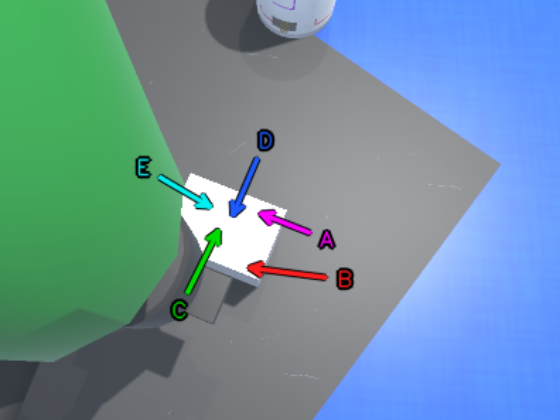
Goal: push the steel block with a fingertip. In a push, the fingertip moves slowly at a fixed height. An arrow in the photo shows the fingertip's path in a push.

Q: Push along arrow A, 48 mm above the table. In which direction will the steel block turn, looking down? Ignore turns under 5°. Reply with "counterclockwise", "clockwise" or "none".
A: counterclockwise
